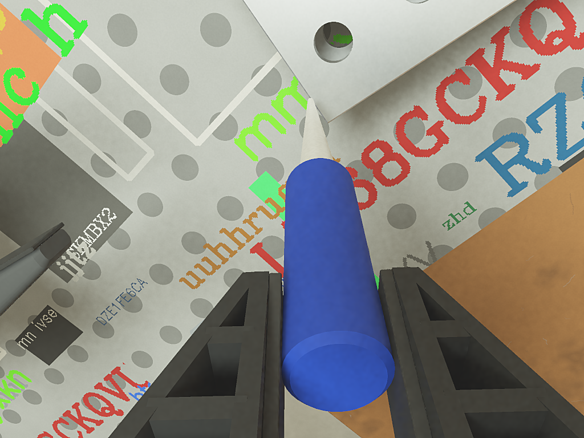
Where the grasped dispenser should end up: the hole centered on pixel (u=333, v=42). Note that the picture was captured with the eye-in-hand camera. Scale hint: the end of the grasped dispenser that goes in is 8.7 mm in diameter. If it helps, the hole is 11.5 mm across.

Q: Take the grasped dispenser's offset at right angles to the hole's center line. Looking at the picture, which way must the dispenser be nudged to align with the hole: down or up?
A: Up
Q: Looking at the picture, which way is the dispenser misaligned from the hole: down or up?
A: Down
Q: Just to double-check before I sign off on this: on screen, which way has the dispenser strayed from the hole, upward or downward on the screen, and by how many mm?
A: Downward, 15.0 mm
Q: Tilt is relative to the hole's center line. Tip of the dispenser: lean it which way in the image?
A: Right
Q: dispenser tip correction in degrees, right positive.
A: 8.2
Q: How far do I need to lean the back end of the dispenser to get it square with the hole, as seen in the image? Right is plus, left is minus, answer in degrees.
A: -8.2°
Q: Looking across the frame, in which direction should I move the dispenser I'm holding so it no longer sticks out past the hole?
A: To the right.
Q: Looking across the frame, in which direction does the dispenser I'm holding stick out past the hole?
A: To the left.
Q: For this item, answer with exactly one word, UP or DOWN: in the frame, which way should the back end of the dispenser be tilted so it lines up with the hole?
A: UP
